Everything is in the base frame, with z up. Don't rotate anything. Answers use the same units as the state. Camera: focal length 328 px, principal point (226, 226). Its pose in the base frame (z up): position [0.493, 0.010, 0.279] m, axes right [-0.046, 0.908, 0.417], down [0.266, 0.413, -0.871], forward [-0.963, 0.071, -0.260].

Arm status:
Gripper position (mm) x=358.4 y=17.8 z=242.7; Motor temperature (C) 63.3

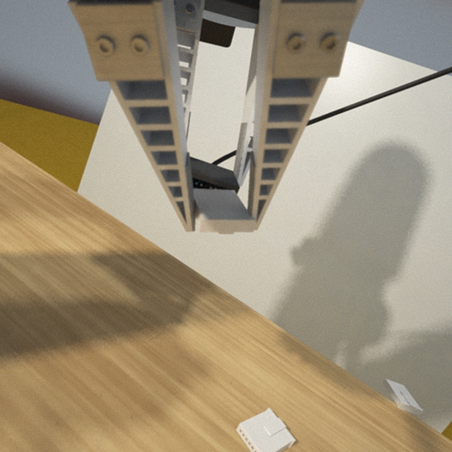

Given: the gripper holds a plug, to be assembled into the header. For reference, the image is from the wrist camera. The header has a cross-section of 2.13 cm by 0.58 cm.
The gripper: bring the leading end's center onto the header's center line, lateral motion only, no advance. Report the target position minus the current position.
x=-0.8 y=1.7 z=-2.1
